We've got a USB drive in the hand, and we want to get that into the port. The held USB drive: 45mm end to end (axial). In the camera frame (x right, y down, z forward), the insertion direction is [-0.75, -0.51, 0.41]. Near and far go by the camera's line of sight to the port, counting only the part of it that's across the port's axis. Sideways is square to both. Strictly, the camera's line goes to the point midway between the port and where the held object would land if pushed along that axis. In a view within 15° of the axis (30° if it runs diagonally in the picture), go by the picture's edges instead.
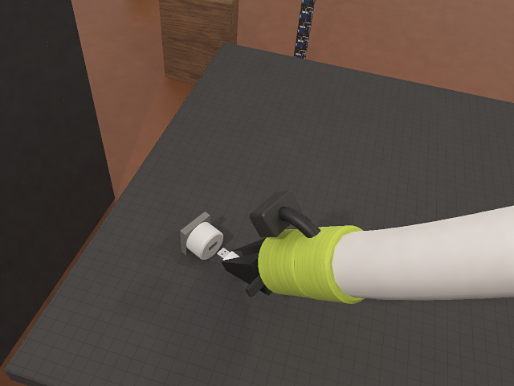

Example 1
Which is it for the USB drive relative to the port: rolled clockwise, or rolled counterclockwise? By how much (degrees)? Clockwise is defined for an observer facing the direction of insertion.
Can't tell exactly from this view: probably between 33° clockwise and 14° counterclockwise. I'd look again from closer, or from another side.
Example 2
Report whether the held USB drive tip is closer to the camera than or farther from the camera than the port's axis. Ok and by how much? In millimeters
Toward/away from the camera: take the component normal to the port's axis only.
Can't tell exactly from this view: somewhere between 10 mm closer and 3 mm farther. A closer look or another angle would help.
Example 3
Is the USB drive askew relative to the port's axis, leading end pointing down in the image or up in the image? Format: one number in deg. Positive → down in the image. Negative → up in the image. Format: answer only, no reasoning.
+2
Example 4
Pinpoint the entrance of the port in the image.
(212, 245)
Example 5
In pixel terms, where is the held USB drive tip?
(220, 251)
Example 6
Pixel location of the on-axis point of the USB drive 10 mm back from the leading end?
(226, 255)
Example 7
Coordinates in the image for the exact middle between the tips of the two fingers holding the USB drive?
(230, 259)
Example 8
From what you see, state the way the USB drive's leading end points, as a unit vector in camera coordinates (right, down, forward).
[-0.77, -0.49, 0.42]
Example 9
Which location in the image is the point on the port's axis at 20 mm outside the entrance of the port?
(224, 255)
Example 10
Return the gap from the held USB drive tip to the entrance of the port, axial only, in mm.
12 mm
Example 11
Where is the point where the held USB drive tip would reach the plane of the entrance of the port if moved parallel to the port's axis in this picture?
(212, 245)
